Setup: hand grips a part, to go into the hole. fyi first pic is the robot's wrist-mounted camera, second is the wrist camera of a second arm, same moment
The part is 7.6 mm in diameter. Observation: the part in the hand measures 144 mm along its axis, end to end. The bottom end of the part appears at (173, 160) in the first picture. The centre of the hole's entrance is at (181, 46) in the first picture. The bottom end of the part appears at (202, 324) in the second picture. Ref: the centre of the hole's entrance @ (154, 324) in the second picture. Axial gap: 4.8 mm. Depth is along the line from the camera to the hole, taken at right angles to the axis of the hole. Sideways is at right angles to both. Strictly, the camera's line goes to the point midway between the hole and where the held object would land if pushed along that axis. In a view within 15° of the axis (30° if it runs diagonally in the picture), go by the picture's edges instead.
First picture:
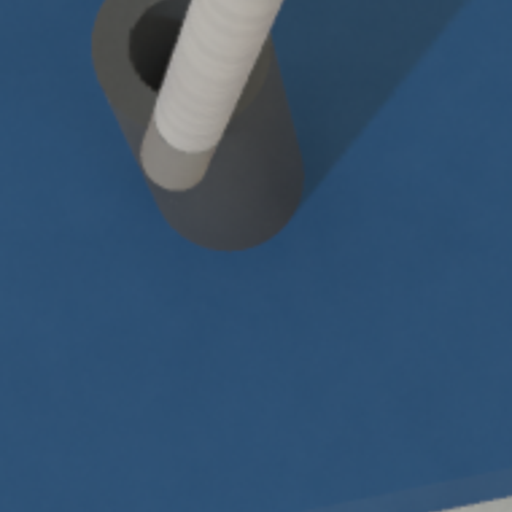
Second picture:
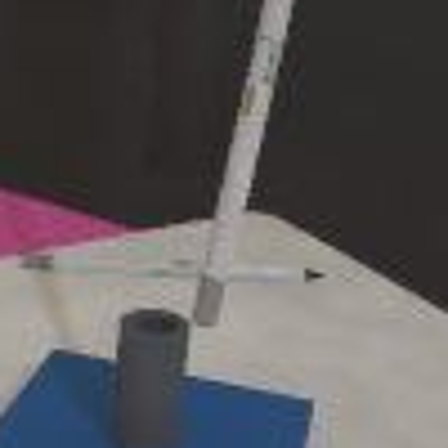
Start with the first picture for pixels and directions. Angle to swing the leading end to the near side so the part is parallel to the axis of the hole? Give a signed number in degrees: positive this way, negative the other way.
7
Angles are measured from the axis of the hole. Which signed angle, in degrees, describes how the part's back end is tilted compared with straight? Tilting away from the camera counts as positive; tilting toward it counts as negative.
-7°
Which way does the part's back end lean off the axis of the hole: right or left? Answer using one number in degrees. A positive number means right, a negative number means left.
14
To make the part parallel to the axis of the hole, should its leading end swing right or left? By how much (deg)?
14 degrees right
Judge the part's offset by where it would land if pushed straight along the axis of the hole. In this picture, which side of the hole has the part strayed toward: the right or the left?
It has strayed toward the left.
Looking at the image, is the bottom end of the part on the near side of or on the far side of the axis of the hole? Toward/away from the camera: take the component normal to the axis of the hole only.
near side
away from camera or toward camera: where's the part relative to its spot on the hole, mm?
toward camera, 14.2 mm
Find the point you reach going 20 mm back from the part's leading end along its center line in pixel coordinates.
(197, 99)
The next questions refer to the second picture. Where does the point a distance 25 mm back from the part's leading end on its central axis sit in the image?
(223, 240)
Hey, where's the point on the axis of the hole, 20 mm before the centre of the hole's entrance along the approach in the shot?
(159, 262)
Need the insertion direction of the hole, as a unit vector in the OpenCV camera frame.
[-0.04, 0.87, 0.49]
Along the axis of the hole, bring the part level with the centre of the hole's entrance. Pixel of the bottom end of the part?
(201, 339)
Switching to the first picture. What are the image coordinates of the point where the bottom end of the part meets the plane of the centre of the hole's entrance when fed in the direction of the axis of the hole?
(179, 175)
